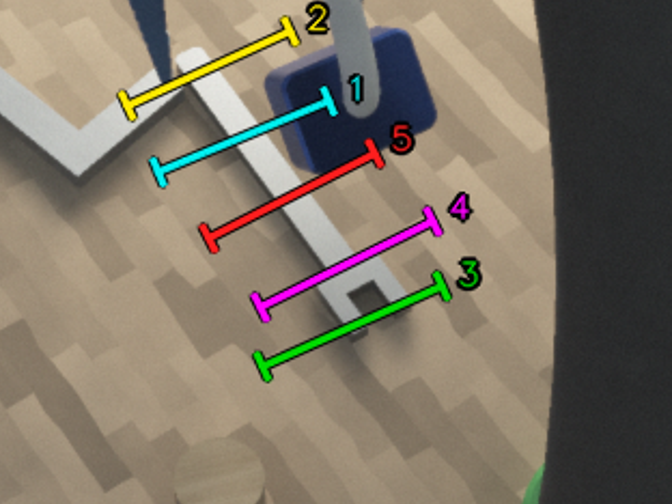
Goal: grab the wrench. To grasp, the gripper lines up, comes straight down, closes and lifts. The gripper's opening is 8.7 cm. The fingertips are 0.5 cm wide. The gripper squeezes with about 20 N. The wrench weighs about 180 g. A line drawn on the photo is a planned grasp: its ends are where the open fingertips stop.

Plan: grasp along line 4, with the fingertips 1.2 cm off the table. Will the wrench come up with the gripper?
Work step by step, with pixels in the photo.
Open fingertips: [260, 307] and [432, 221]
Way in: clear.
Between the pads: nothing. They close 0.3 cm short of it.
Answer: No.
